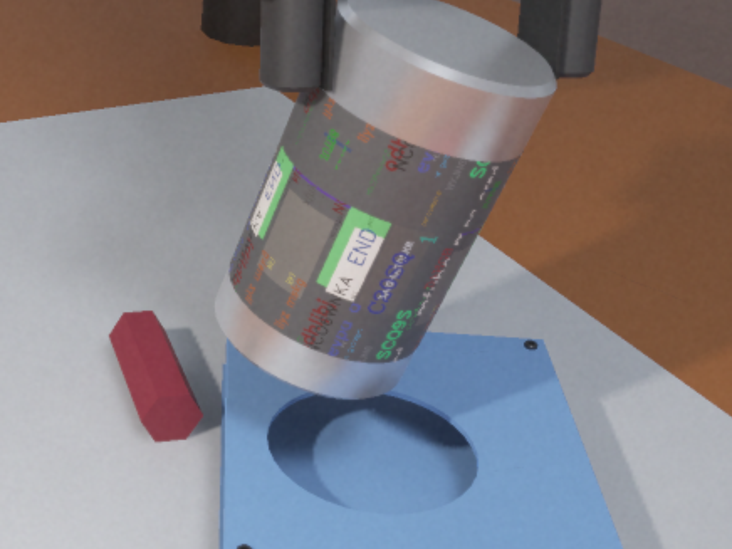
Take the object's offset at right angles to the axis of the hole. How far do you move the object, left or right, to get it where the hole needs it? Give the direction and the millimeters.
23.7 mm right

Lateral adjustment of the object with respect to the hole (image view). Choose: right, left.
Right

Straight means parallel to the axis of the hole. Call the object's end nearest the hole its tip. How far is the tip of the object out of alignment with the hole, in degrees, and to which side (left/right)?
15 degrees, left

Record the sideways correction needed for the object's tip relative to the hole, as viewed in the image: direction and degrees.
Right, 15°

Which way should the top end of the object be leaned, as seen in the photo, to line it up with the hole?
Left

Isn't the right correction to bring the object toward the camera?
Yes

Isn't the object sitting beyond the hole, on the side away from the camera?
Yes
